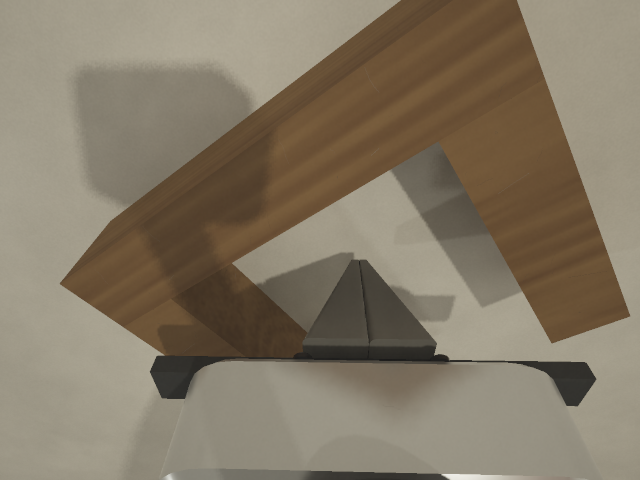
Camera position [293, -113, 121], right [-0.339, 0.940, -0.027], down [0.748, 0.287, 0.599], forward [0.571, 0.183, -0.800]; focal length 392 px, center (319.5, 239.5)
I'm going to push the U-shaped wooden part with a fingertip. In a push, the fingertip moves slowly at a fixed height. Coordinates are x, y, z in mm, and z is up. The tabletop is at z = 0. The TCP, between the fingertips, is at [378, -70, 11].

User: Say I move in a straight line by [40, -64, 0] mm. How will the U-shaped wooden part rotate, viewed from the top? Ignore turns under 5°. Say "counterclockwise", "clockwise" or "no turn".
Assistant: clockwise

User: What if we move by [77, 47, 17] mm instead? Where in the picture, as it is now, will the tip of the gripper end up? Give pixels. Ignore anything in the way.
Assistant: [388, 434]
